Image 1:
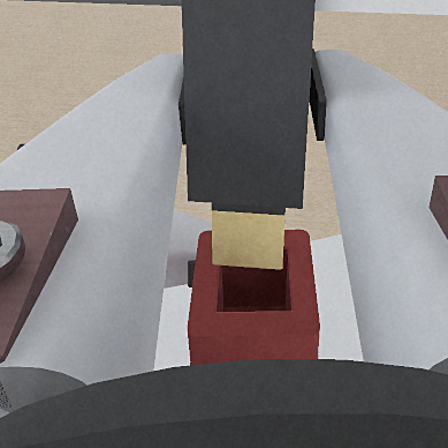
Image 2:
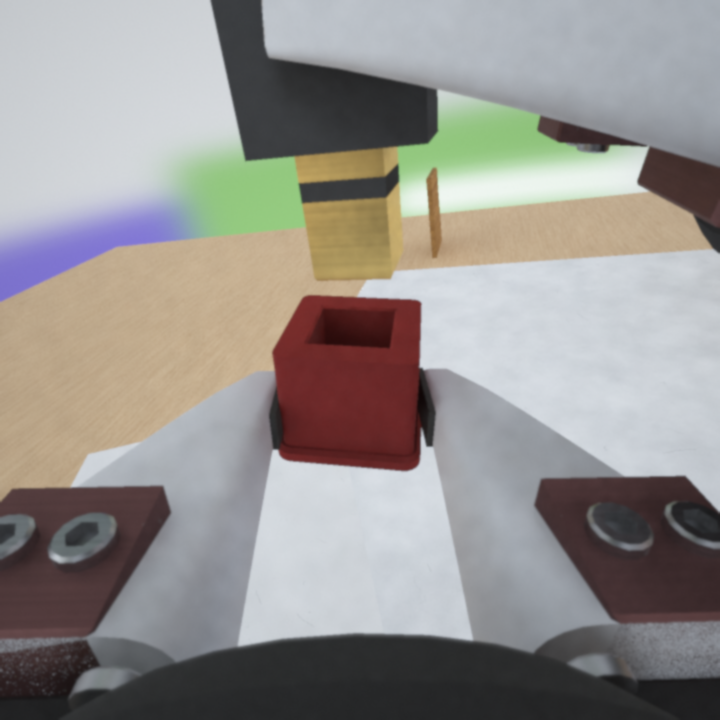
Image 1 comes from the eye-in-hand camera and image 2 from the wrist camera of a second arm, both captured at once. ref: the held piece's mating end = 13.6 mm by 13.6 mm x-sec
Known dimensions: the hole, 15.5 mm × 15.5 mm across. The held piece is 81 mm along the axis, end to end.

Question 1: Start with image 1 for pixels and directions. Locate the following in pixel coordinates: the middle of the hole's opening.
(254, 277)

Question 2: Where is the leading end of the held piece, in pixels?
(250, 243)

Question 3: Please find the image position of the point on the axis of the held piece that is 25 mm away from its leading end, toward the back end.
(252, 137)

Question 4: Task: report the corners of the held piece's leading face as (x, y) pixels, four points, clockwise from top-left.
(224, 219), (283, 223), (280, 269), (214, 264)

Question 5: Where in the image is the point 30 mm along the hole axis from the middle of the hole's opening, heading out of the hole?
(252, 169)

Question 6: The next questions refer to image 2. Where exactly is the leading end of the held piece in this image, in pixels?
(361, 267)

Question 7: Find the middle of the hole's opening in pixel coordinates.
(353, 324)

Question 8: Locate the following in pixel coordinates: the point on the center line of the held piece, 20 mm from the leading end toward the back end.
(348, 146)

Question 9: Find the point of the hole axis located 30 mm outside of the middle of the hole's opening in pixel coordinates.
(350, 161)

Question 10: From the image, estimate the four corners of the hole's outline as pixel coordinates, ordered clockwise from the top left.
(323, 306), (395, 309), (389, 347), (306, 342)

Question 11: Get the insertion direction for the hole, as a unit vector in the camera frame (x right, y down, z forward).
[0.01, 0.84, 0.54]

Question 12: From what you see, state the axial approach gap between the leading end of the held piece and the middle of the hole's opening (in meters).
0.012

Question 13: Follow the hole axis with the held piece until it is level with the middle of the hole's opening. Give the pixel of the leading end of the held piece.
(362, 326)

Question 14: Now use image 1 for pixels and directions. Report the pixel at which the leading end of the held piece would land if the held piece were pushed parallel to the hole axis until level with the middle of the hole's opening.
(251, 284)

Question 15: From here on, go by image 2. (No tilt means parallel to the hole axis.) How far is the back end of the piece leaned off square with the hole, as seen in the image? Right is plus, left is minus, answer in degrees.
-5.4°

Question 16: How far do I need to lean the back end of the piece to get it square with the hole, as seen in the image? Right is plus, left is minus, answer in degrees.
5.4°

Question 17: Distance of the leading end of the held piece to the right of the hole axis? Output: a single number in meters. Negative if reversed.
0.002

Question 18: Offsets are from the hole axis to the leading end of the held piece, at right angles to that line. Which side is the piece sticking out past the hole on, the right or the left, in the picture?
right

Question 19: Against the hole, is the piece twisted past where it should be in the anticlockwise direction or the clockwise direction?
clockwise

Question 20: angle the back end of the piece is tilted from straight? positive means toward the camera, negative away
-2.2°

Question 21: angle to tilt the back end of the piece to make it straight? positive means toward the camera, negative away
+2.2°

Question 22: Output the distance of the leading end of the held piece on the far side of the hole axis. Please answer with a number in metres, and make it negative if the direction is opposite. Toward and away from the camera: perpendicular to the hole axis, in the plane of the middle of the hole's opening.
-0.001

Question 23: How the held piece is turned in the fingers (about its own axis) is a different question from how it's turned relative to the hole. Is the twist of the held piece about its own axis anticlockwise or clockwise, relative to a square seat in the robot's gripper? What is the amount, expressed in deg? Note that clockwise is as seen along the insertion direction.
6.0 deg clockwise
